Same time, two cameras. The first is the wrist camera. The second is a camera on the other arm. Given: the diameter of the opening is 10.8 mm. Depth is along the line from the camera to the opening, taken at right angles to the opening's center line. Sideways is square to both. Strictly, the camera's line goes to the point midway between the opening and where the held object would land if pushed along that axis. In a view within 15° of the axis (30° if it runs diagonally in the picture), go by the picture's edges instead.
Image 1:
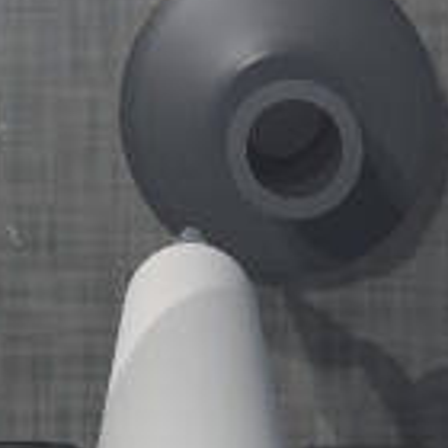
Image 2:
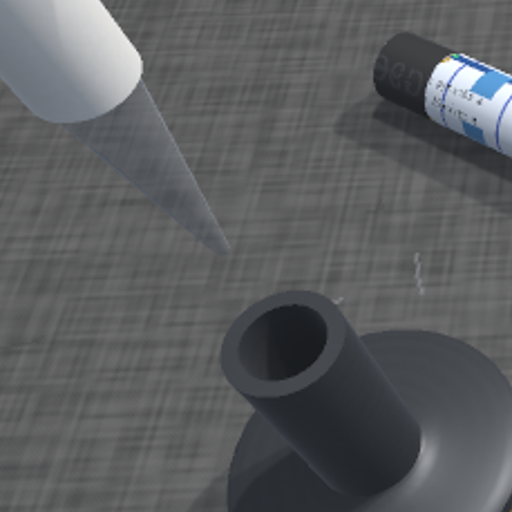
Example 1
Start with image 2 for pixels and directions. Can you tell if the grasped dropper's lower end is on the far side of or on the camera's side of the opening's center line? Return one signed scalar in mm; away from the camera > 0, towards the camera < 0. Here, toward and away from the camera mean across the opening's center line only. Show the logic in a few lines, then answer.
Tip at [222, 249], opening at [283, 342]
Gap along the axis ≈ 3.9 mm
Pushed straight in, it lands at [235, 266]
Its miss has a component of 89.7 px away from the camera
Scale that way ≈ 6.24 px/mm
Offset = 89.7 / 6.24 = 14.4 mm
Answer: 14.4
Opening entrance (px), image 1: [294, 148]
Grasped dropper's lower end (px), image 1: [190, 236]
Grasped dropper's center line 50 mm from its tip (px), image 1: [190, 378]
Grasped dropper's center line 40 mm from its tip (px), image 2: [36, 21]
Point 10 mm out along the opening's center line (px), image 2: [248, 299]
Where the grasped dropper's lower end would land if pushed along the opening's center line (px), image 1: [191, 228]
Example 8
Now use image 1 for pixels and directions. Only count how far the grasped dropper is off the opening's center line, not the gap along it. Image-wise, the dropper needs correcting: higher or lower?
Higher
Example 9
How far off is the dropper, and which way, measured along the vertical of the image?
8.7 mm toward the bottom
